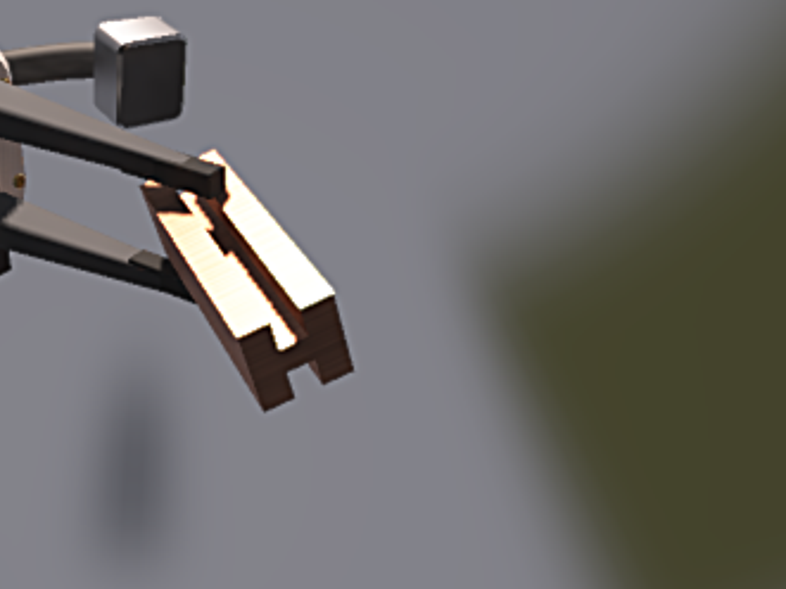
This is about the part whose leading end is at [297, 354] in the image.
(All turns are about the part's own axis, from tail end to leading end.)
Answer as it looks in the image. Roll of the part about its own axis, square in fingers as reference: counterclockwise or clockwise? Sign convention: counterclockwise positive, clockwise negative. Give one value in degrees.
16.1
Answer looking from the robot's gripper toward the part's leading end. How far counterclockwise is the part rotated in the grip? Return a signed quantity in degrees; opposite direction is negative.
-16.1
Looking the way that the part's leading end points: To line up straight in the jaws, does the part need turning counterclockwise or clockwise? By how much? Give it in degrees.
16.1° counterclockwise
